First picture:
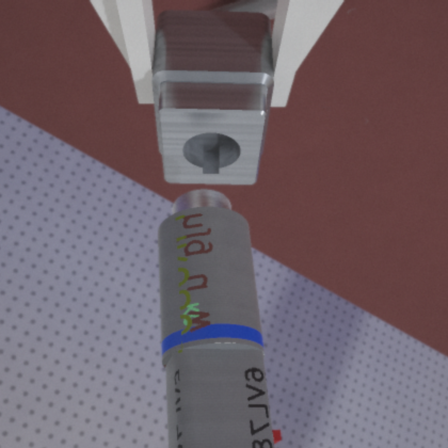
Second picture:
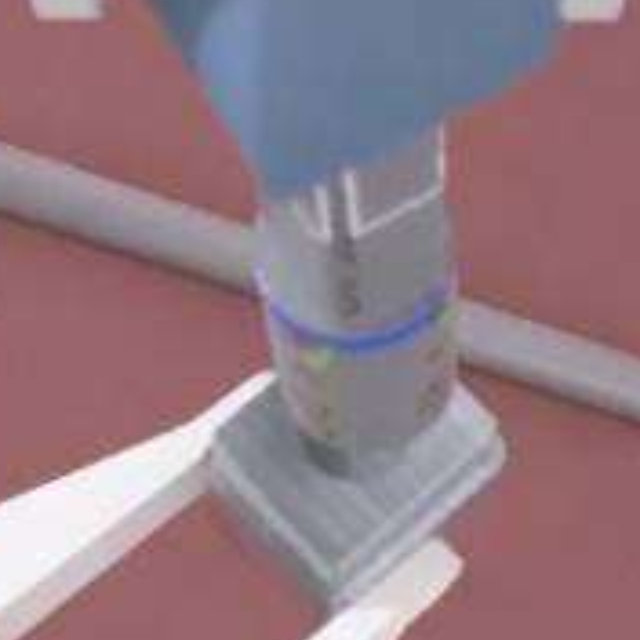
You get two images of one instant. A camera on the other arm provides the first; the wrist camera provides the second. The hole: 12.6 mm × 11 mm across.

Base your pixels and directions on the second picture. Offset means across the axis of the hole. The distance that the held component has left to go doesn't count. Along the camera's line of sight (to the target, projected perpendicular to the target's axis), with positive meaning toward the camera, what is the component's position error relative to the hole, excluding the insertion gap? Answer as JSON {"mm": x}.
{"mm": 1}

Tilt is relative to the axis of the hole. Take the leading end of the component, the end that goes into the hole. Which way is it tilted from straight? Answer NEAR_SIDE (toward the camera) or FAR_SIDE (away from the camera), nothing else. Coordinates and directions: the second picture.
NEAR_SIDE

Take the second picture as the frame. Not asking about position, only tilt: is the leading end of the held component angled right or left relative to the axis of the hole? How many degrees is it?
5° right

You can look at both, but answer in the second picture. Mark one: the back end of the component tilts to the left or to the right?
left

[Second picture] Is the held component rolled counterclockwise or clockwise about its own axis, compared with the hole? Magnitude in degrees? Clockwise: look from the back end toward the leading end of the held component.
14° clockwise
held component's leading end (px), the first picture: (201, 205)
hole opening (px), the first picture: (211, 151)
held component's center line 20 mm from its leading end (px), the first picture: (209, 309)
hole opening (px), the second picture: (355, 429)
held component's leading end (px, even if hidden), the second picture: (370, 395)
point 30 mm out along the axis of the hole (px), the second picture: (363, 298)
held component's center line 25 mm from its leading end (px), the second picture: (355, 264)
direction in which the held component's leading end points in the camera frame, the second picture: [0.07, 0.33, 0.94]
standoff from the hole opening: 1.2 cm
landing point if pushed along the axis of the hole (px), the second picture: (367, 441)
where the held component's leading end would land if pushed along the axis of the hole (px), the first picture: (202, 151)

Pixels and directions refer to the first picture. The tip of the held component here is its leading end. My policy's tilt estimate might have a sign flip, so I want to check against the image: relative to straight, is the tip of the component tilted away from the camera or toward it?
The tip is tilted away from the camera.

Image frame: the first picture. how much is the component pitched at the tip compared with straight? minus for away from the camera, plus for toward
-2°
